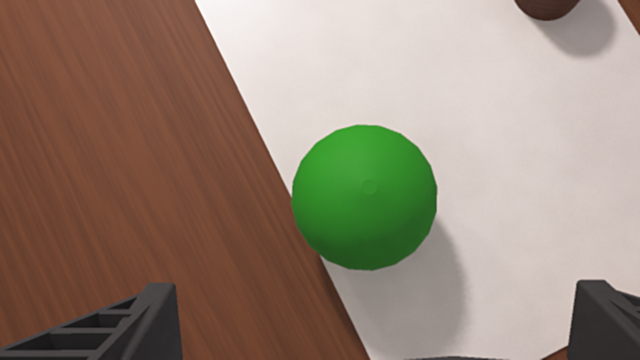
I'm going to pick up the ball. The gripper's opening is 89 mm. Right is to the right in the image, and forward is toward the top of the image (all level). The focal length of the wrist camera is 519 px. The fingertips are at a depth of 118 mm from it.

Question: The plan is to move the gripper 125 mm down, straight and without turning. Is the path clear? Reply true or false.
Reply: true
